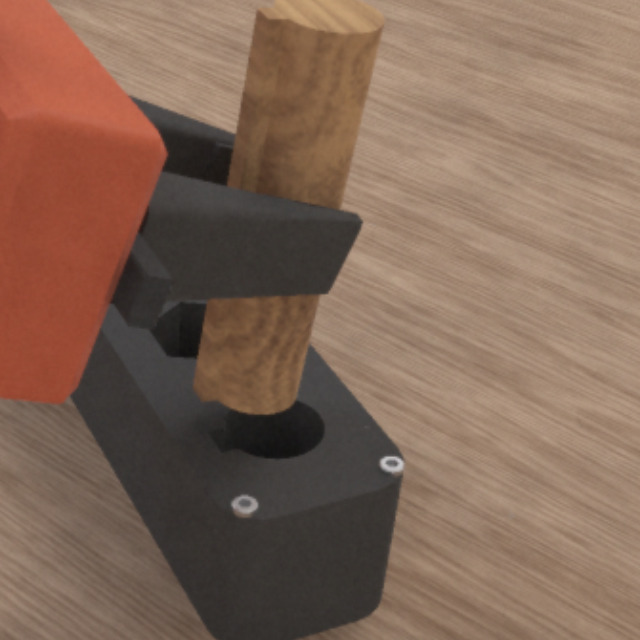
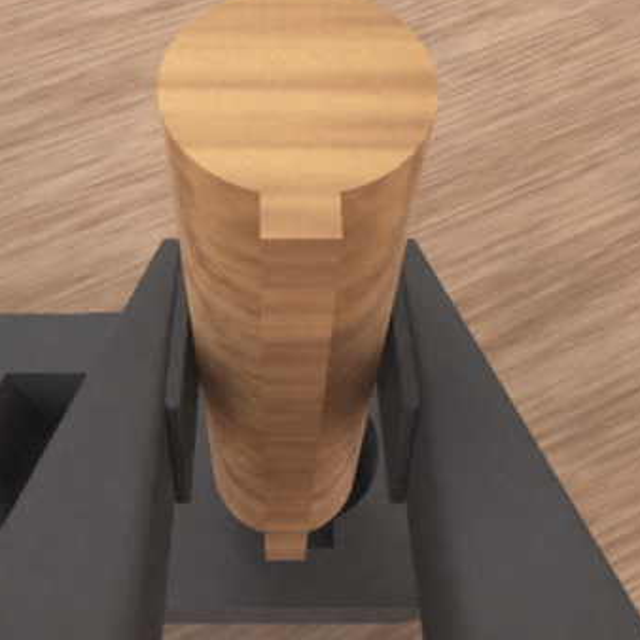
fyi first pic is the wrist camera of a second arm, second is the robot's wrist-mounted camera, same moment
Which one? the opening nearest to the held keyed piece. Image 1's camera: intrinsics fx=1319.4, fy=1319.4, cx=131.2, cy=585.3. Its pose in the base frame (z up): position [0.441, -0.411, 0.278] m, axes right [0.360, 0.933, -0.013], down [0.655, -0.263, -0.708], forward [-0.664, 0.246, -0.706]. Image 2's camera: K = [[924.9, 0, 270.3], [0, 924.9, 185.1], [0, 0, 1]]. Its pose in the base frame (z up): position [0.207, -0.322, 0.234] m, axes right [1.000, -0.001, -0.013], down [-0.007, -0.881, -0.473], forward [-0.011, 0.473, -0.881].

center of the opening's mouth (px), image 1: (273, 426)
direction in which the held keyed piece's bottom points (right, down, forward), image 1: [-0.11, 0.73, 0.68]
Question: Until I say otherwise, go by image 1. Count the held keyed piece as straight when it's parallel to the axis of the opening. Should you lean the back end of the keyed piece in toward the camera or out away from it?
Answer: toward
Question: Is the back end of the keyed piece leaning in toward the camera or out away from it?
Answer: away
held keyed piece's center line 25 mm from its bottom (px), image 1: (270, 297)
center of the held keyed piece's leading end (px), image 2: (284, 463)
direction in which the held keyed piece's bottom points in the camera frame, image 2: [0.00, 0.58, 0.81]
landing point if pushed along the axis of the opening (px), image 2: (284, 477)
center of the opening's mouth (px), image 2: (304, 446)
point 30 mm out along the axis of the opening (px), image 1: (282, 324)
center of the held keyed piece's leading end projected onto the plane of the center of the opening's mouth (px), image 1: (249, 423)
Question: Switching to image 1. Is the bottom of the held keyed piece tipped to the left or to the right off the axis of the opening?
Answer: left
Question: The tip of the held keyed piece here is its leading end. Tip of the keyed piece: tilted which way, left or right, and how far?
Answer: 7° to the left
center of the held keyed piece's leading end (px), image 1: (251, 387)
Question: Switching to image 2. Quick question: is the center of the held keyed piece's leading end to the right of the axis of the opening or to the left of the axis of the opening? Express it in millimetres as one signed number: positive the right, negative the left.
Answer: -3.6
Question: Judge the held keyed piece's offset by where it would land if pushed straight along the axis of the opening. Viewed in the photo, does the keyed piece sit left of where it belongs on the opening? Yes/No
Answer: Yes
